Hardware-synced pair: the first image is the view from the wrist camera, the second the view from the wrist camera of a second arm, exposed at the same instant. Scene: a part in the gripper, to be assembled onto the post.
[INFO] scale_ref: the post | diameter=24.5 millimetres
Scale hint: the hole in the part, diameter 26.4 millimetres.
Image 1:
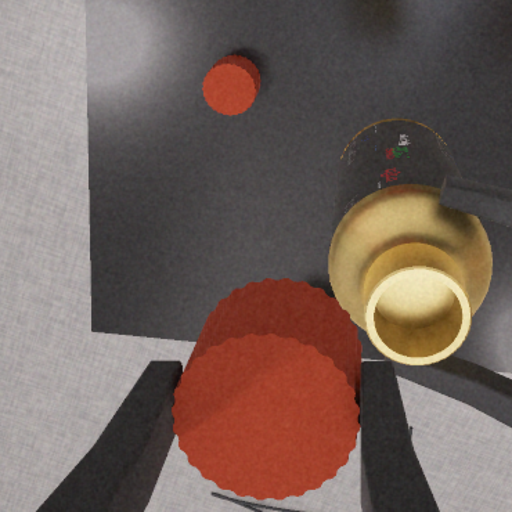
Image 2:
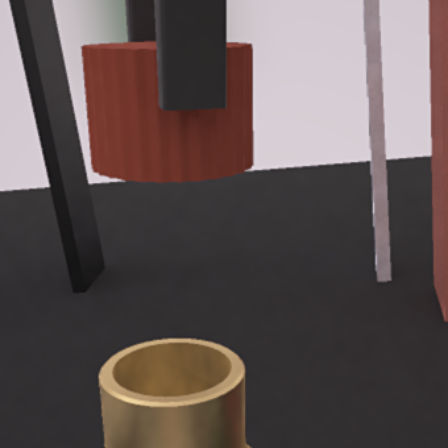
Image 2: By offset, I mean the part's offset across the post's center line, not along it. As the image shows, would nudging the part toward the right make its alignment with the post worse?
Yes

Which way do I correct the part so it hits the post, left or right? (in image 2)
left

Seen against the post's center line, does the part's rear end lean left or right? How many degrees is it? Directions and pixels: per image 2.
0.2 degrees left

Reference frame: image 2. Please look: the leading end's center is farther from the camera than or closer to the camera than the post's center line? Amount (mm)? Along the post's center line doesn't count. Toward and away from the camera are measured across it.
28.6 mm farther

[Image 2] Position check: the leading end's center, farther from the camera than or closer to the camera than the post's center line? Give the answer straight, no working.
Farther
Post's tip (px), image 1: (418, 317)
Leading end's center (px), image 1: (280, 353)
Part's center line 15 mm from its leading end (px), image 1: (270, 396)
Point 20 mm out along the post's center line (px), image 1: (424, 362)
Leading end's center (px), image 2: (173, 165)
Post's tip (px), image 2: (172, 367)
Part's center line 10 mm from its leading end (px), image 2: (171, 111)
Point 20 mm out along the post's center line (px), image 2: (167, 255)
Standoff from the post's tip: 28.6 mm
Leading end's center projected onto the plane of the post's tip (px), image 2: (179, 303)
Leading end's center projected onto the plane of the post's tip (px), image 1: (293, 290)
